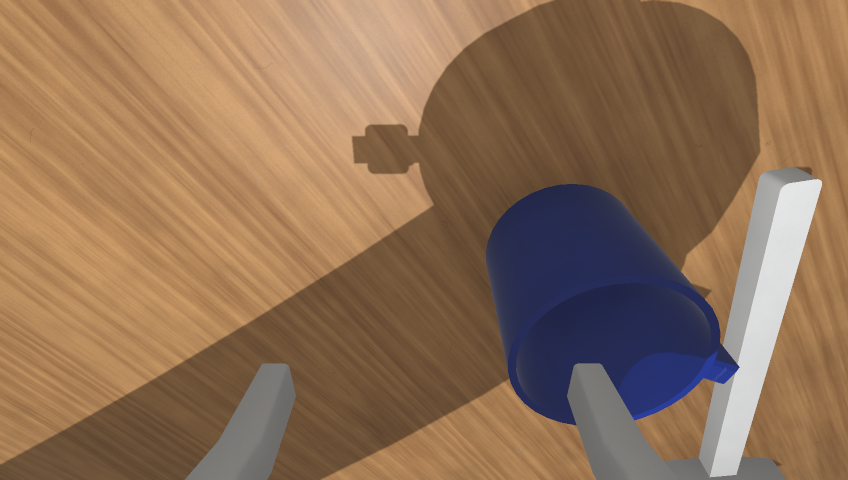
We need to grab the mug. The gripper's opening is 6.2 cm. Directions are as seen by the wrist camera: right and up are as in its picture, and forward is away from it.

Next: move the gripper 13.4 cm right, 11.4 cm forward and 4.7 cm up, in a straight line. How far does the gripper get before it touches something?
About 13.0 cm

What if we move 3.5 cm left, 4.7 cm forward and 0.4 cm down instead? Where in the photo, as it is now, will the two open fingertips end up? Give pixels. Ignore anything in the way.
(227, 349) and (415, 349)

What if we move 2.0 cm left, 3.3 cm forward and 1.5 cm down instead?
(259, 395) and (467, 396)
